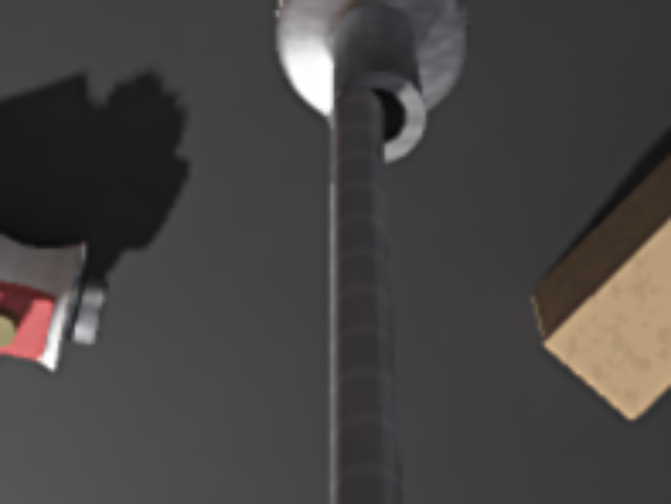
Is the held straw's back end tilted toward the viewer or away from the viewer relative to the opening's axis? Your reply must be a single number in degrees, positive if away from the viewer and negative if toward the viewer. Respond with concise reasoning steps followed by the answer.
If it were straight, the held straw would be seen about 18° from end-on
It's seen about 28° from end-on
Its back end leans 28 - 18 = 10° away from the viewer, so its tip points toward the viewer
=> 10

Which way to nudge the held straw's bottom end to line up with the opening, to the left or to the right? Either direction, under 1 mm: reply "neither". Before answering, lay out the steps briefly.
Tip at (356, 110), opening at (377, 117)
Gap along the axis ≈ 0.7 mm
Pushed straight in, it lands at (356, 108)
Its miss has a component of 20.2 px to the left
Scale that way ≈ 8.73 px/mm
Offset = 20.2 / 8.73 = 2.3 mm
=> right

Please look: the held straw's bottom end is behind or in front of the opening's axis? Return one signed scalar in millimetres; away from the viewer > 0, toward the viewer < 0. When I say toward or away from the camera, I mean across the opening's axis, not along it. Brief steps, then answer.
Tip at (356, 110), opening at (377, 117)
Gap along the axis ≈ 0.7 mm
Pushed straight in, it lands at (356, 108)
Its miss has a component of 9.4 px toward the viewer
Scale that way ≈ 8.32 px/mm
Offset = 9.4 / 8.32 = 1.1 mm
=> -1.1

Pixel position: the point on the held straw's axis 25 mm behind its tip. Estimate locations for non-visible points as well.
(359, 227)

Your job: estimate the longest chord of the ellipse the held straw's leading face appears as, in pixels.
51 px

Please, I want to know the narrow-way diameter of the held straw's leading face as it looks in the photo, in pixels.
45 px

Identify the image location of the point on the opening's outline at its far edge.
(378, 145)

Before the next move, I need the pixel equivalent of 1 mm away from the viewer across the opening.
8.3

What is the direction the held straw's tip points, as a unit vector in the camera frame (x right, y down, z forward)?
[-0.04, -0.41, 0.91]

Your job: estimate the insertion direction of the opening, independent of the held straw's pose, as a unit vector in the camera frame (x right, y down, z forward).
[-0.03, -0.24, 0.97]
